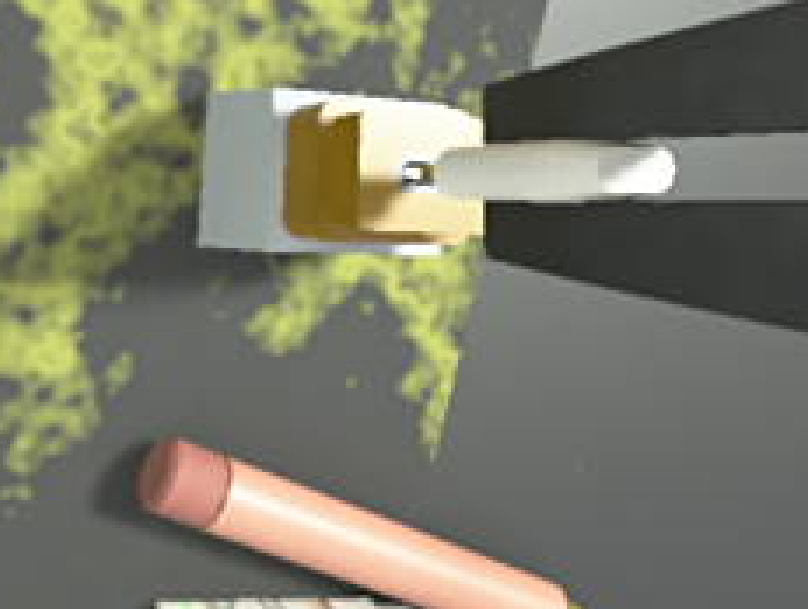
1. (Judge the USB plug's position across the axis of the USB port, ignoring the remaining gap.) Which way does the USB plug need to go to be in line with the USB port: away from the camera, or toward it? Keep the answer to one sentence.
It needs to go away from the camera.
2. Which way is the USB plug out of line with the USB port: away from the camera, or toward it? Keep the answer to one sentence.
It is out of line toward the camera.
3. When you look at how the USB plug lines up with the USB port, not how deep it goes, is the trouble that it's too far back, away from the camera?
No
